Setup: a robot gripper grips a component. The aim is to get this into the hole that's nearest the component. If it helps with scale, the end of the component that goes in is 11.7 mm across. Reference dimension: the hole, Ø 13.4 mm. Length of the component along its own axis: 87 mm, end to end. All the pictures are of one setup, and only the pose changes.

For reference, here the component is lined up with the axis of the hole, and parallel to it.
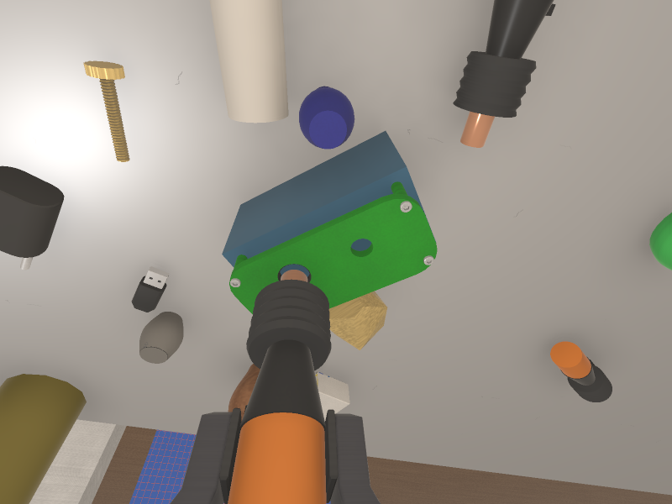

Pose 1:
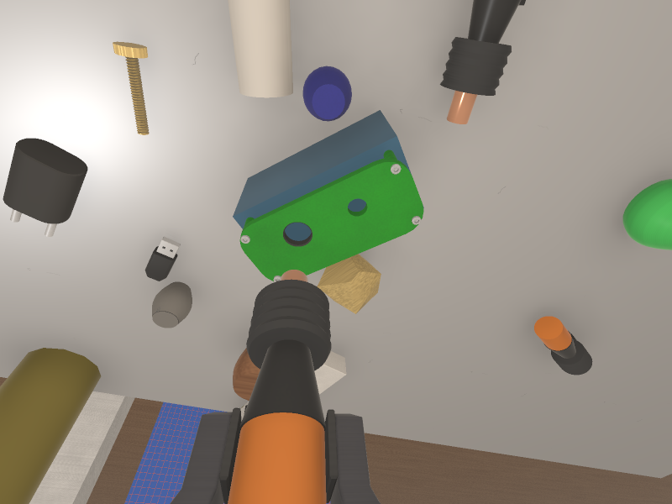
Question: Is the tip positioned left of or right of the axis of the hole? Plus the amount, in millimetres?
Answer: left, 0.1 mm
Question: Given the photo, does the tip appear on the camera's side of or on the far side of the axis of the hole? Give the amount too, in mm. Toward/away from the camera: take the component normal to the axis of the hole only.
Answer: far side, 4.6 mm
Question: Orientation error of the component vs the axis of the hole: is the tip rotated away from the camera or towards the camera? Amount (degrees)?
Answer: 0°

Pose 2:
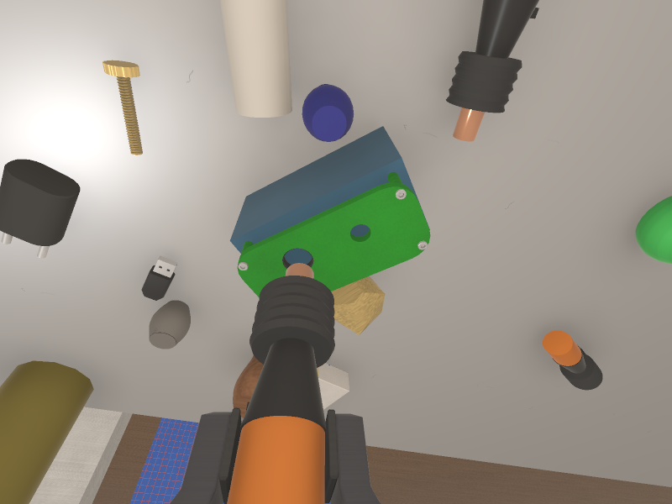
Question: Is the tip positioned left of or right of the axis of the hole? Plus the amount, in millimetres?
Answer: right, 1.2 mm
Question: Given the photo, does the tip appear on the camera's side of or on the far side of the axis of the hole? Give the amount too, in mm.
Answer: camera's side, 5.1 mm
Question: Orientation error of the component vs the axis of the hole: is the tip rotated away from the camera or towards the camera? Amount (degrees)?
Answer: towards, 4°

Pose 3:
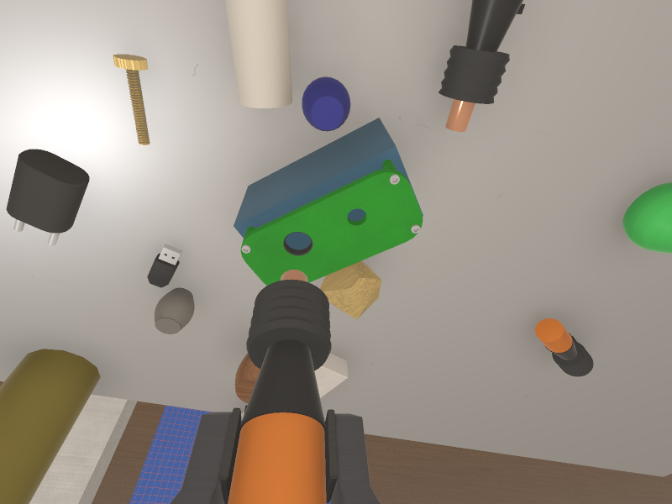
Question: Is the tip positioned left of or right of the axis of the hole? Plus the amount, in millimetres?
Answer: left, 0.6 mm
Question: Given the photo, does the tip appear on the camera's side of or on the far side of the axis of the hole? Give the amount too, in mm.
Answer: 0.0 mm
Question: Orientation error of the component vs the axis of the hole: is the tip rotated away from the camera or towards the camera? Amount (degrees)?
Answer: 0°

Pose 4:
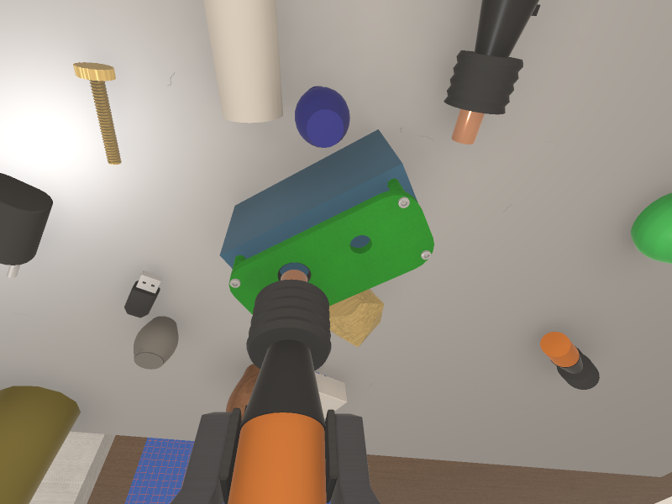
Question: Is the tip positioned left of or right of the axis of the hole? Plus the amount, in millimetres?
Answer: left, 0.1 mm
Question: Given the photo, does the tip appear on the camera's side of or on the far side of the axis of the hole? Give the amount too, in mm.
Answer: far side, 0.1 mm
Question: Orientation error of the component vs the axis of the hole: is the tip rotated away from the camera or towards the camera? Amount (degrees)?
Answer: 0°

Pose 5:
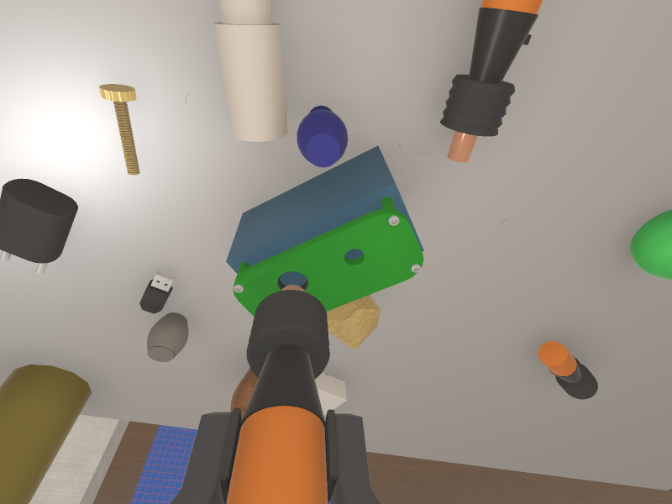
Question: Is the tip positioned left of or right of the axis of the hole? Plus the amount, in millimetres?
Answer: right, 0.4 mm
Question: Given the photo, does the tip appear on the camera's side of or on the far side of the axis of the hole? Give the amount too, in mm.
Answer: camera's side, 2.3 mm
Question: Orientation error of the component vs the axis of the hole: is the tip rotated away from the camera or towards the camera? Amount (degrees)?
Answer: away, 8°

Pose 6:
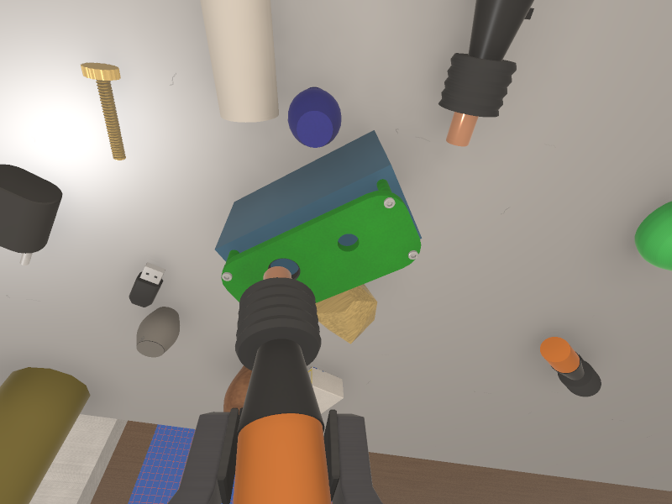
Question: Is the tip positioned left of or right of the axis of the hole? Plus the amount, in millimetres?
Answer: left, 2.5 mm
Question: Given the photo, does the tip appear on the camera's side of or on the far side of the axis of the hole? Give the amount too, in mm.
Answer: camera's side, 3.5 mm
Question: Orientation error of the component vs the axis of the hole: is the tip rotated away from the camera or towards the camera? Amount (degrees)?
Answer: towards, 1°

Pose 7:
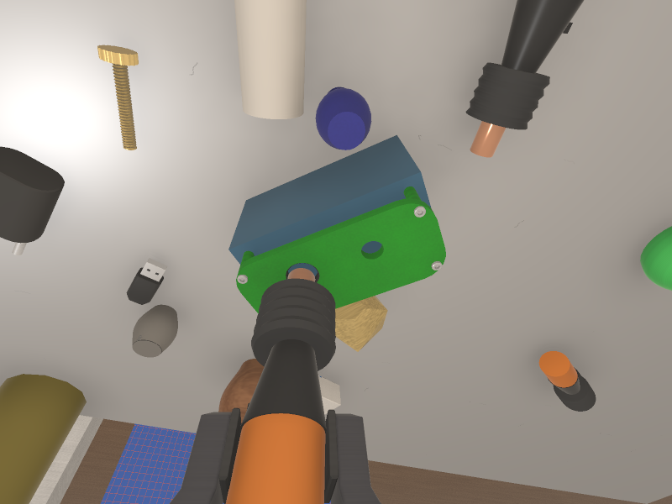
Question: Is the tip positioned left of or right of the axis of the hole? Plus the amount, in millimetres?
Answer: left, 0.4 mm
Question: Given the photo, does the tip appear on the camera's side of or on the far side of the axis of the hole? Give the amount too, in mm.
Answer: camera's side, 0.1 mm
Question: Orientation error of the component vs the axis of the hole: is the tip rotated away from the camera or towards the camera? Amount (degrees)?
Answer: towards, 1°
